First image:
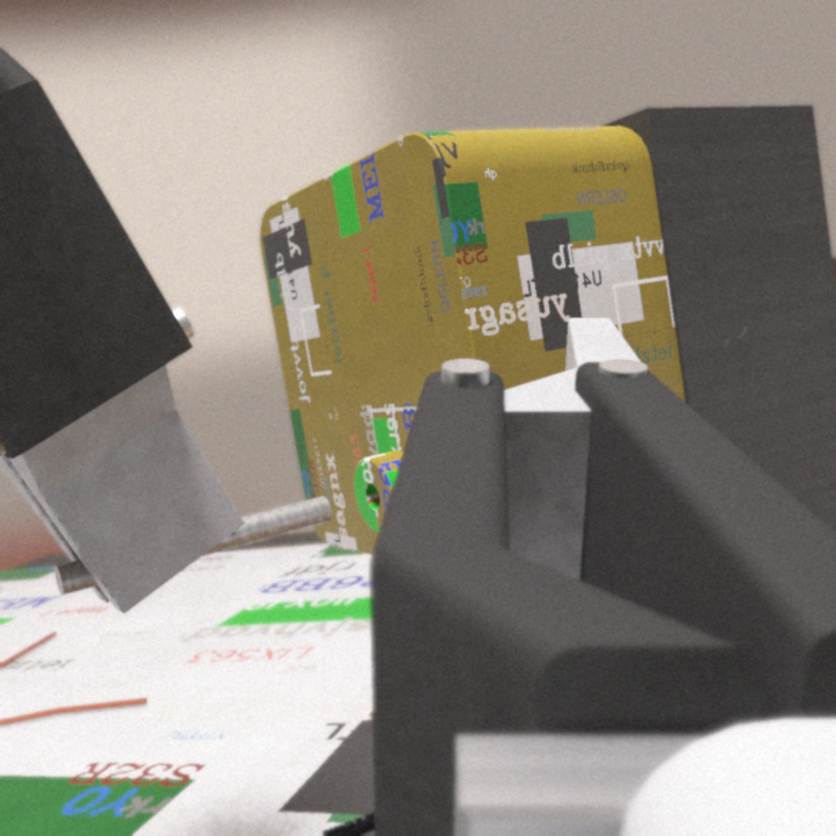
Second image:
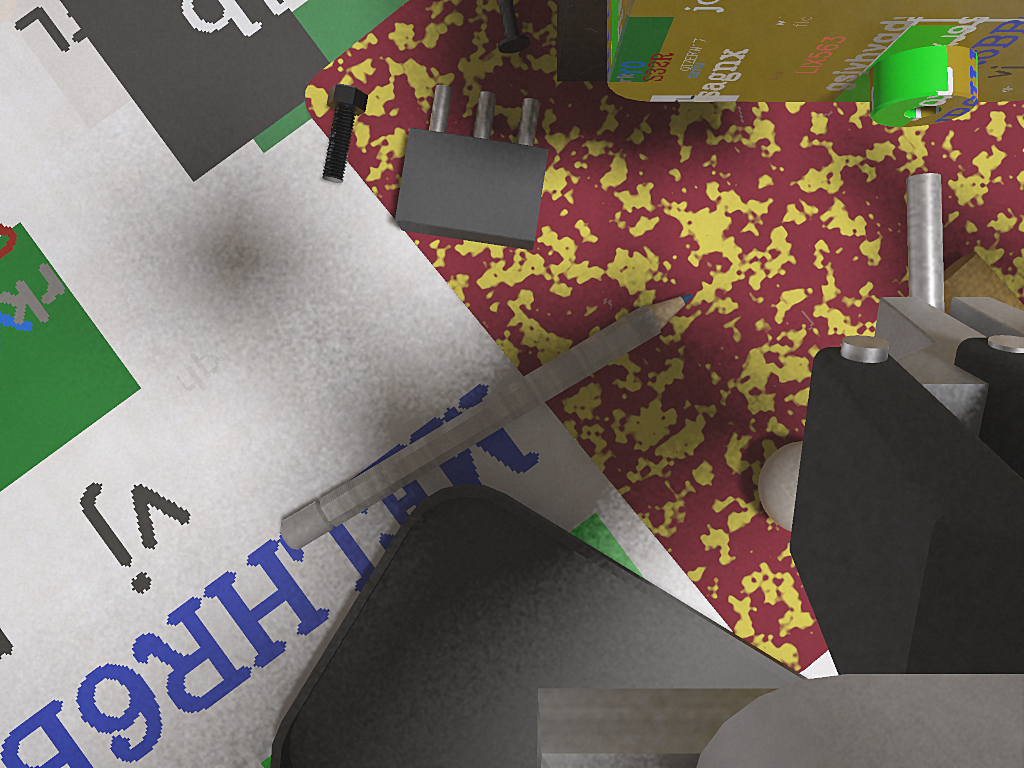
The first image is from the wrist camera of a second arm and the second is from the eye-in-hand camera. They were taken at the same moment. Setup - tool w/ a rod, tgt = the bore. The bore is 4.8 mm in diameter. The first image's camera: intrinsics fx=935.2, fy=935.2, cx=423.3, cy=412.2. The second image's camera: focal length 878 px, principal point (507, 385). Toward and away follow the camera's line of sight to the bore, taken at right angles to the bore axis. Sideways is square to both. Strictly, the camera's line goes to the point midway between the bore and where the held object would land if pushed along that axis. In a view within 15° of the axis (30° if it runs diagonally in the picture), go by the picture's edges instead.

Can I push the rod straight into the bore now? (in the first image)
Yes. It's lined up and straight, so push it straight in.
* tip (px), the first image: (325, 509)
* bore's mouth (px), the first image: (372, 496)
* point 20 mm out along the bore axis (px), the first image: (267, 524)
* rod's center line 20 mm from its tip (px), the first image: (213, 539)
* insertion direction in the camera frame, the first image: [0.83, -0.18, 0.53]
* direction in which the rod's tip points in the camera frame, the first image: [0.83, -0.18, 0.53]
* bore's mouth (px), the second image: (922, 111)
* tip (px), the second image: (923, 177)
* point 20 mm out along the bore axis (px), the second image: (925, 253)
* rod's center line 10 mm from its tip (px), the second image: (925, 248)
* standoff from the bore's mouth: 9.3 mm
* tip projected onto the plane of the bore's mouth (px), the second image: (922, 111)
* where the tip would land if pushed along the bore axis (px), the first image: (372, 496)
